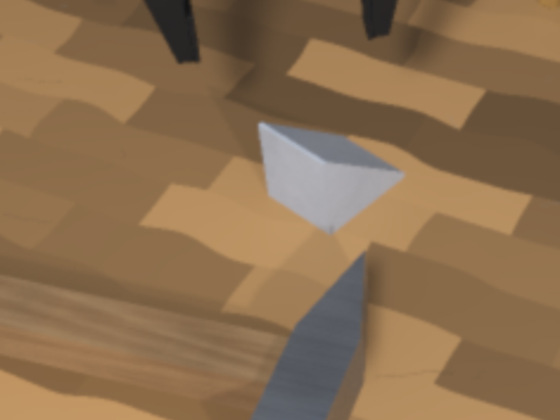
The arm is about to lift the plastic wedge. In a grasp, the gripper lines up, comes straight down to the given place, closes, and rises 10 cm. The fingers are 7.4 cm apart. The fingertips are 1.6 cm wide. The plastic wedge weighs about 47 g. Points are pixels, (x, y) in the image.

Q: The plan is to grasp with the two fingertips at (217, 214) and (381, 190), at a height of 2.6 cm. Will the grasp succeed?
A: No
